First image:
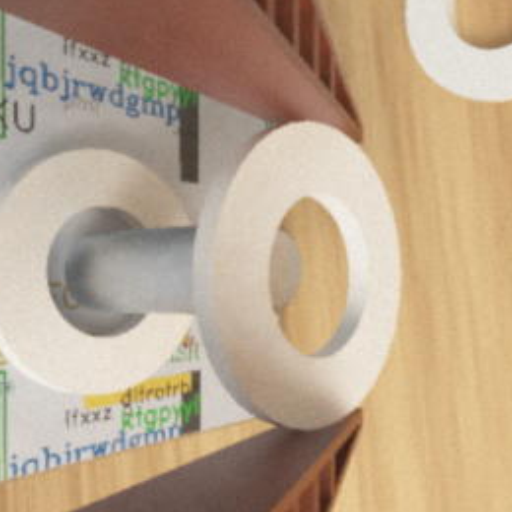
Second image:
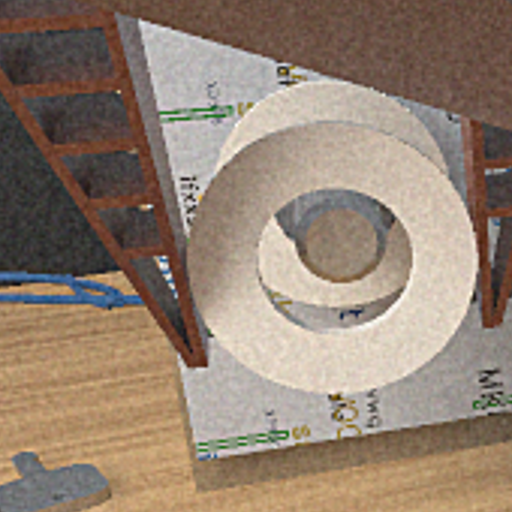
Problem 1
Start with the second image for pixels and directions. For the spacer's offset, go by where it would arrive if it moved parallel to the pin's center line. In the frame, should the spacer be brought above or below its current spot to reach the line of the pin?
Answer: Above
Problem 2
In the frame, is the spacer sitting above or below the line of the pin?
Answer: Below
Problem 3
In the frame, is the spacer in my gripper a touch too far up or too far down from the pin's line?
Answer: down
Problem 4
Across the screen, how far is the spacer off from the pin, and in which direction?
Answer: 1.3 mm to the left
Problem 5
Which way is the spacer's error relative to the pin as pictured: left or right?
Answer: Left
